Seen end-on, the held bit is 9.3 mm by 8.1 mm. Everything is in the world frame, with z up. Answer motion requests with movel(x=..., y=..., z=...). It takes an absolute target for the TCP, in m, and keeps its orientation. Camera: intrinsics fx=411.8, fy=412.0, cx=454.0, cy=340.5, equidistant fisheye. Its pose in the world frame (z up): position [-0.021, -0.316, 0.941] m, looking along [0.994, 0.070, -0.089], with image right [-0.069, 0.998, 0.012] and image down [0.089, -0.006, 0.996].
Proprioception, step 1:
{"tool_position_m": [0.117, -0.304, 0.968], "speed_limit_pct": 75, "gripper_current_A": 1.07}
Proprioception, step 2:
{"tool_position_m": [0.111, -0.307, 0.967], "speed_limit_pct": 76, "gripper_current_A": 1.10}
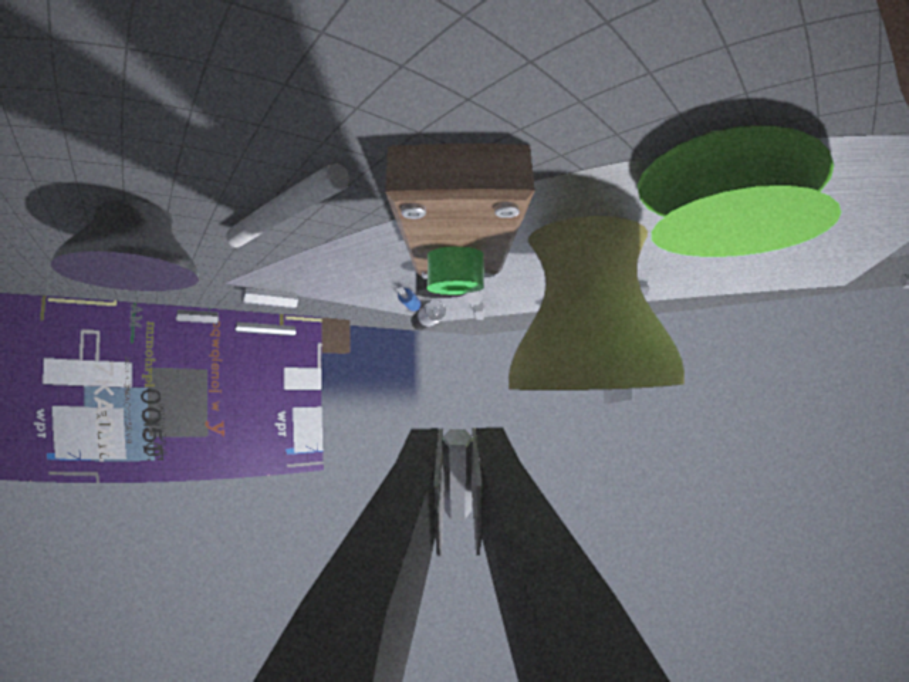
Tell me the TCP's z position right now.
0.967 m

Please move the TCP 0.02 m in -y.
movel(x=0.111, y=-0.327, z=0.967)

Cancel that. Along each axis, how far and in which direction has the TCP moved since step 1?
[-0.006, -0.003, -0.001]
